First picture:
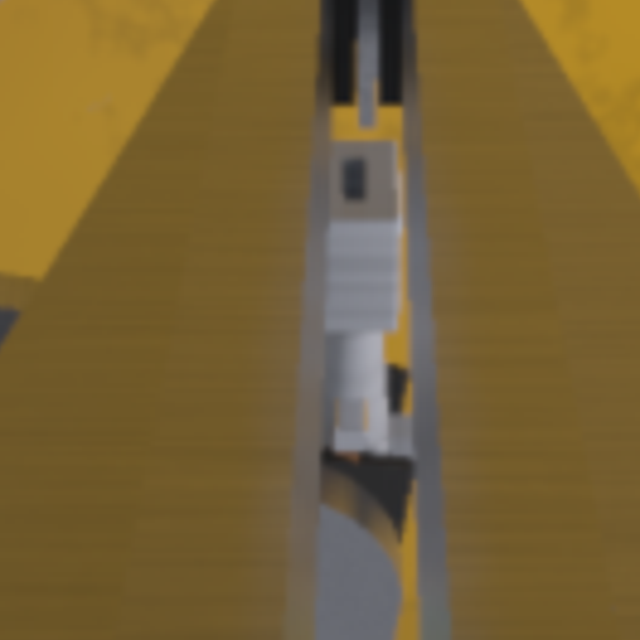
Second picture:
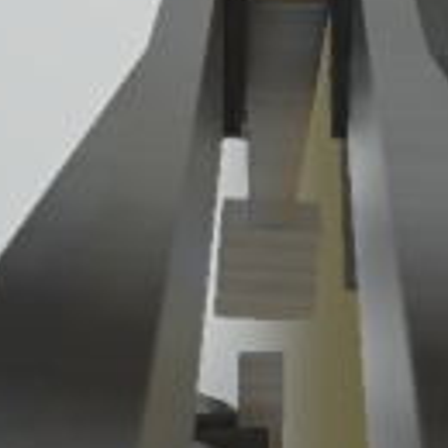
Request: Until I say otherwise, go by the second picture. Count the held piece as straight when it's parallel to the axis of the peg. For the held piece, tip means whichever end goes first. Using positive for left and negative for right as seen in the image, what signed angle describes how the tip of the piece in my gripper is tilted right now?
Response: 3.2°
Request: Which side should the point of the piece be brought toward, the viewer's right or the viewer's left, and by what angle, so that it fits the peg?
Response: The viewer's right, 3.2°
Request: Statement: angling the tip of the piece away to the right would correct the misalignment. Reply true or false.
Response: true
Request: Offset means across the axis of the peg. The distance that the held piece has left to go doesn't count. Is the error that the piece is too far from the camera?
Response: No
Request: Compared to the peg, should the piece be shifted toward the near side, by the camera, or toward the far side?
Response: Toward the far side, 1 mm.
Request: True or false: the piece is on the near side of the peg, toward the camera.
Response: True
